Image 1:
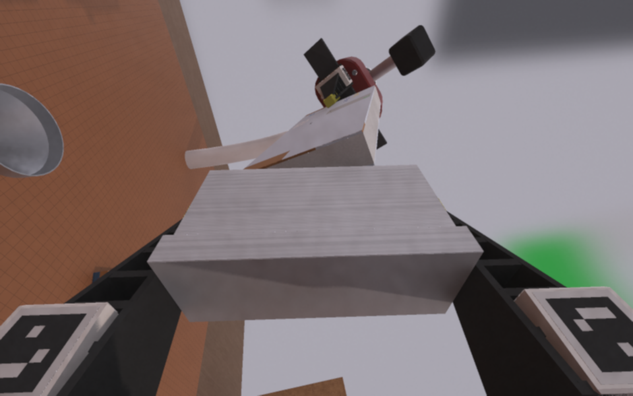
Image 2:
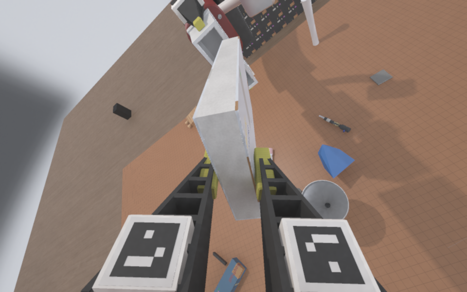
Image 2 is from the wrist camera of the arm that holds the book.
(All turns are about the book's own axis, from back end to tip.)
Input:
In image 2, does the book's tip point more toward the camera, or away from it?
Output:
Away

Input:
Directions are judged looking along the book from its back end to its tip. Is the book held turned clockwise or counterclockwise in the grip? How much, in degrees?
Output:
Counterclockwise, 13°

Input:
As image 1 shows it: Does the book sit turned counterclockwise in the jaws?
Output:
No
